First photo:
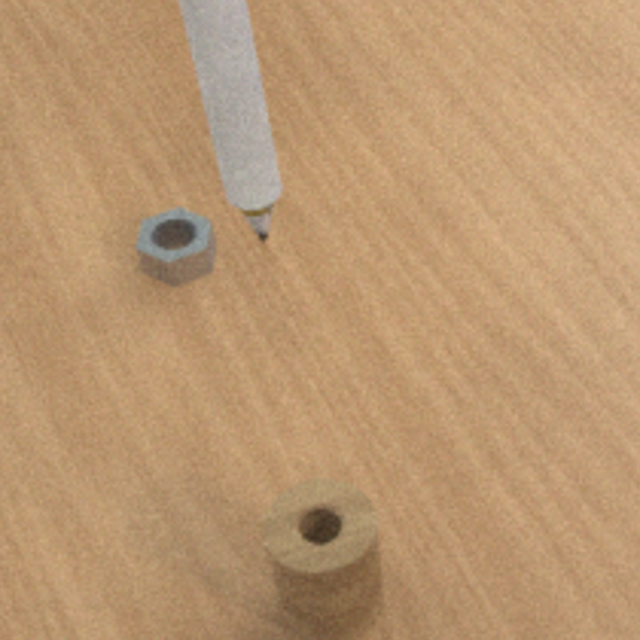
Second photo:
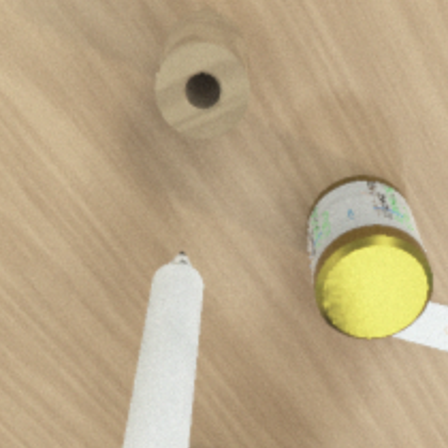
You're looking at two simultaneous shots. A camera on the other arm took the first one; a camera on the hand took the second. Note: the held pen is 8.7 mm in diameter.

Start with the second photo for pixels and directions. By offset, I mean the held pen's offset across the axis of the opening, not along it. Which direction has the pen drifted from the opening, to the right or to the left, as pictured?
It has drifted to the left.

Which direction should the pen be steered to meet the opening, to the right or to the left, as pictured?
It should be steered to the right.

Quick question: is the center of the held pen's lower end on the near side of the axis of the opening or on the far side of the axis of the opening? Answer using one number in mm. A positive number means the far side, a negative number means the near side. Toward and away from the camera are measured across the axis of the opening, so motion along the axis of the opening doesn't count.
1.3

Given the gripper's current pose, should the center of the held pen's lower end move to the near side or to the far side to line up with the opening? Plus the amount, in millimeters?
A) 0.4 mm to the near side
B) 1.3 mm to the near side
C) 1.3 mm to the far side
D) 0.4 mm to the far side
B

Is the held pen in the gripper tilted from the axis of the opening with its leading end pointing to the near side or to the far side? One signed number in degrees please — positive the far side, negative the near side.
-2

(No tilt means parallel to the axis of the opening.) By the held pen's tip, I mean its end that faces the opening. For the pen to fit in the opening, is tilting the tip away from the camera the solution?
Yes

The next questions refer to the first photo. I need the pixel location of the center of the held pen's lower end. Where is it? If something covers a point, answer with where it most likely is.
(264,240)

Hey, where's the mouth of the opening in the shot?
(320,524)

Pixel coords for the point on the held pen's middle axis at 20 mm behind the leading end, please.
(244,146)

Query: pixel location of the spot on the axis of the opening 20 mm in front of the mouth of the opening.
(311,469)

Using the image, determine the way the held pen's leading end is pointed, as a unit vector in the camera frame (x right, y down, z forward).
[-0.02, 0.61, 0.80]

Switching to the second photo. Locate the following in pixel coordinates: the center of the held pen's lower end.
(182,253)

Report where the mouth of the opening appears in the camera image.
(202,92)

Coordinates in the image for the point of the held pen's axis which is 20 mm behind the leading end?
(173,314)

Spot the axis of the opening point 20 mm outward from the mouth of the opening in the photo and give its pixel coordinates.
(200,119)

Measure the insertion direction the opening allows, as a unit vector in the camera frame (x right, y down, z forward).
[0.00, -0.62, 0.79]

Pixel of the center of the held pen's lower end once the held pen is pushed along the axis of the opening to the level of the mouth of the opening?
(198,97)

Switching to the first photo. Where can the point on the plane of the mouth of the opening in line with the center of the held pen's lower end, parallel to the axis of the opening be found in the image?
(314,528)
